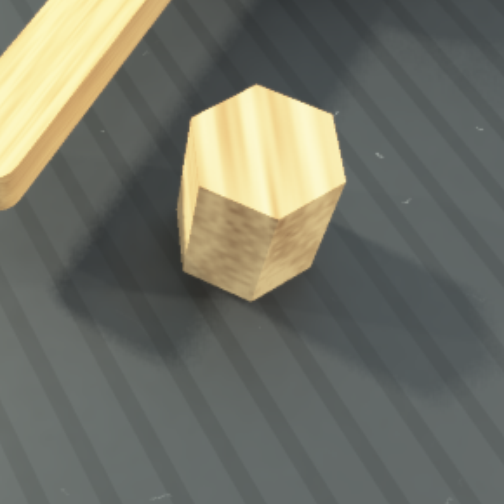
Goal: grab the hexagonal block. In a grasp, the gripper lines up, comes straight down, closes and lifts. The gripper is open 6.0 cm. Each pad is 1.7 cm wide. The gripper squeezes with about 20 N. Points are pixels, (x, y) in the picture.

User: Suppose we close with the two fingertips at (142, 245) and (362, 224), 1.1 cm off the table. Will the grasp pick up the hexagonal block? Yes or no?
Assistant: Yes
